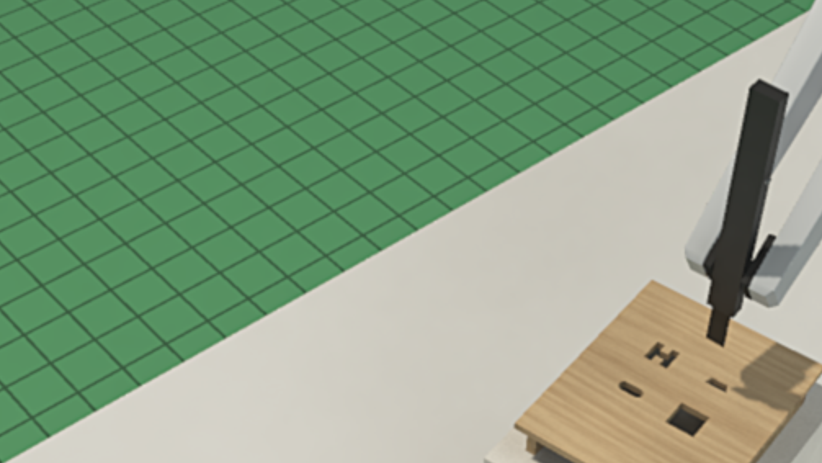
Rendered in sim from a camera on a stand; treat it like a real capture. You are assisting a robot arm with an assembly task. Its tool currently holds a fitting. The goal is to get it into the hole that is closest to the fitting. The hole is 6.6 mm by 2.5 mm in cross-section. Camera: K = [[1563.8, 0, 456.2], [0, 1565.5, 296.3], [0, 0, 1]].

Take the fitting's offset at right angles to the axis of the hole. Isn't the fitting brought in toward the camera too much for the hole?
Yes

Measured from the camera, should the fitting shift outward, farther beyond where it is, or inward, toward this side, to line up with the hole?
Outward

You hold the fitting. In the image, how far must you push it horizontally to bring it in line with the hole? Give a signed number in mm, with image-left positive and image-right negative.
-2.6 mm

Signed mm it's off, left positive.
2.6 mm

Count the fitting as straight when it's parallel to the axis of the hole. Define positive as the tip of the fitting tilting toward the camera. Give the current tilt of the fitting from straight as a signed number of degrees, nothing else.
-2

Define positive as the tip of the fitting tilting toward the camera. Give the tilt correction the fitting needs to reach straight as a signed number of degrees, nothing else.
2
